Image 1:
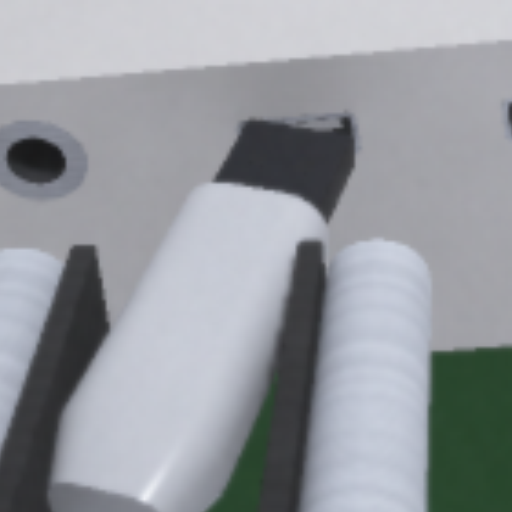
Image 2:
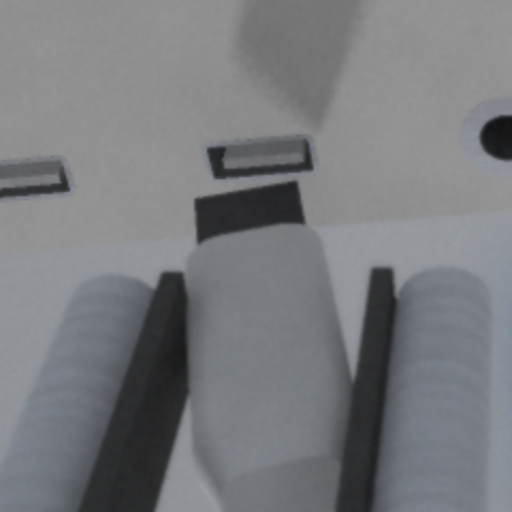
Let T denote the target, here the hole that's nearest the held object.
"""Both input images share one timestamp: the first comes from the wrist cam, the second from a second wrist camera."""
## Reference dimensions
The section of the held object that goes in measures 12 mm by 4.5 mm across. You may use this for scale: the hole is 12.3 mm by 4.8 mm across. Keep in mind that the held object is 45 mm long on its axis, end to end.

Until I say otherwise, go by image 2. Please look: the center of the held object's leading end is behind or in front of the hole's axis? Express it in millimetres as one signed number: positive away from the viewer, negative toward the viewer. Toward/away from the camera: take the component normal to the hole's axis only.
3
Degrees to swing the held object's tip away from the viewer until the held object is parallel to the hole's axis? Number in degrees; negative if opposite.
-9
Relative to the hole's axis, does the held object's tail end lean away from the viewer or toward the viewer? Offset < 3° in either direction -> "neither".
Toward
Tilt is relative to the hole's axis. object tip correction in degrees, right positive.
13
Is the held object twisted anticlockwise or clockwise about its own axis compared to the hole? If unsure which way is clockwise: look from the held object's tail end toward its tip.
Clockwise
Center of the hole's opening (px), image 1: [298, 138]
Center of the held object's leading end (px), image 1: [302, 140]
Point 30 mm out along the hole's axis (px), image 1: [266, 349]
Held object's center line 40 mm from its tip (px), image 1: [136, 464]
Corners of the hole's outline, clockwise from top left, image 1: [241, 126], [350, 116], [356, 150], [248, 159]
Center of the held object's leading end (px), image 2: [248, 203]
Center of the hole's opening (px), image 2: [260, 159]
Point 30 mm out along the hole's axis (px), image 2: [205, 344]
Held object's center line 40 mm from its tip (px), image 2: [279, 453]
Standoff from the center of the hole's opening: 4 mm
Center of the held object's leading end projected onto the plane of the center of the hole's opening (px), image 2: [254, 180]
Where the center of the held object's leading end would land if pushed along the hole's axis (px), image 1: [306, 115]
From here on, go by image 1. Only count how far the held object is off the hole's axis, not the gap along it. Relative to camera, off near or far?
Near
